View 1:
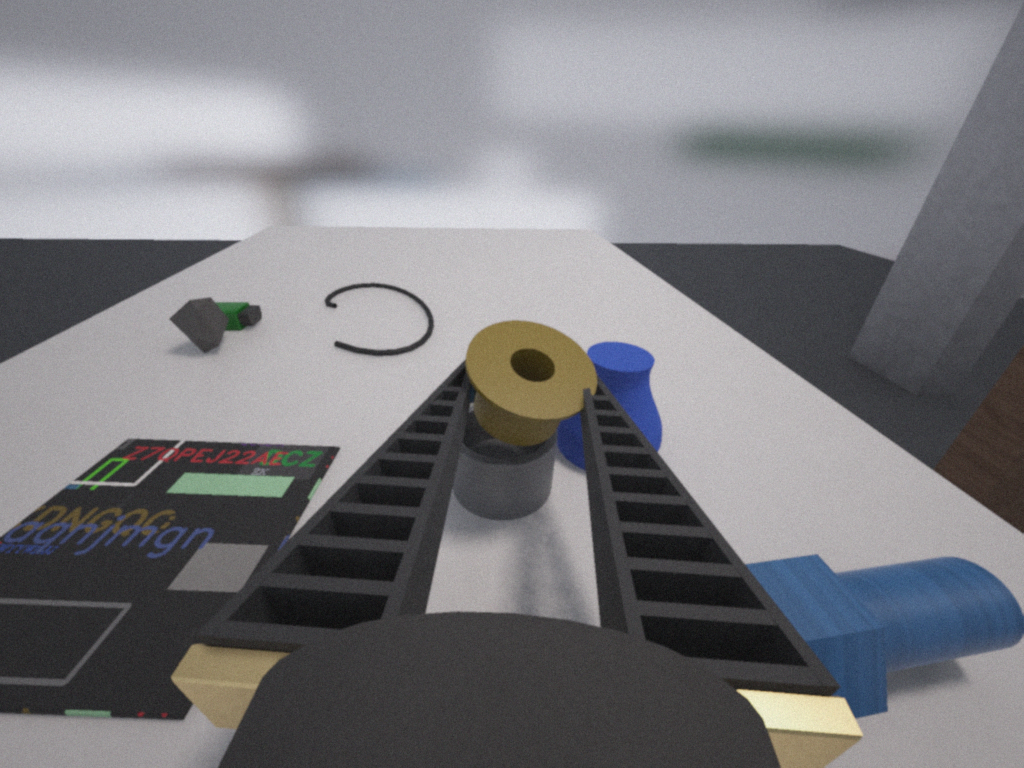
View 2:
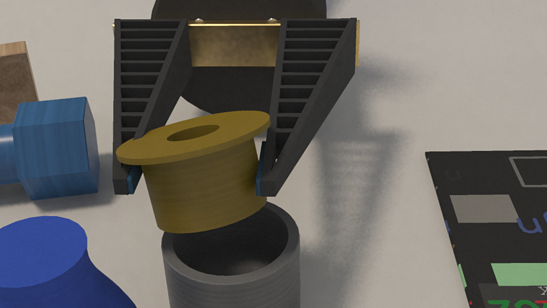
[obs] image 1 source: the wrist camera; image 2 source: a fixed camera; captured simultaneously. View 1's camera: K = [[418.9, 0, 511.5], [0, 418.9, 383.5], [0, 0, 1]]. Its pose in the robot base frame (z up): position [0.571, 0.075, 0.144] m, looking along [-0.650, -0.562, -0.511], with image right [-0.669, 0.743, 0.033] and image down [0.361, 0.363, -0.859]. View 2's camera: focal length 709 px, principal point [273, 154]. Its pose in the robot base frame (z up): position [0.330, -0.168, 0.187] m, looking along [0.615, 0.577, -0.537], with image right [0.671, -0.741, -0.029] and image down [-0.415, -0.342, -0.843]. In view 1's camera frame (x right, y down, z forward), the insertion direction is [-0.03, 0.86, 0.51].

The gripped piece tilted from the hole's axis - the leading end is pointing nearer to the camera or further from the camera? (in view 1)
Further

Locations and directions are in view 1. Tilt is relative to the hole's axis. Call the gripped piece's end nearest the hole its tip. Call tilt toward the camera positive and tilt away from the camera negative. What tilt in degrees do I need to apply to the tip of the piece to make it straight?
+17°
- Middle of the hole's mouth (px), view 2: [230, 236]
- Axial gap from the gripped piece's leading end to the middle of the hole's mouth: 11.3 mm
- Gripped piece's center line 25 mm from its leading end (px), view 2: [194, 139]
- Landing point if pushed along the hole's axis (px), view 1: [516, 429]
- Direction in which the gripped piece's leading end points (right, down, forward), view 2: [0.21, 0.95, 0.25]
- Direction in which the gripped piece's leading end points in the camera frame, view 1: [-0.21, 0.65, 0.73]
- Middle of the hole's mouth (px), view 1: [503, 428]

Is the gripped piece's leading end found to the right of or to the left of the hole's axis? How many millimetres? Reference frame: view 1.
Right, 5.6 mm
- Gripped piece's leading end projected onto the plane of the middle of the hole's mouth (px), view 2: [214, 236]
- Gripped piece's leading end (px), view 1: [517, 408]
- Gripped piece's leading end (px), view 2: [212, 209]
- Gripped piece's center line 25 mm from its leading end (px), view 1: [531, 368]

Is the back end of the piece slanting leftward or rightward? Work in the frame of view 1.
It slants rightward.

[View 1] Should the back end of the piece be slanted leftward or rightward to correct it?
It should be slanted leftward.
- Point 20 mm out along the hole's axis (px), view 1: [504, 390]
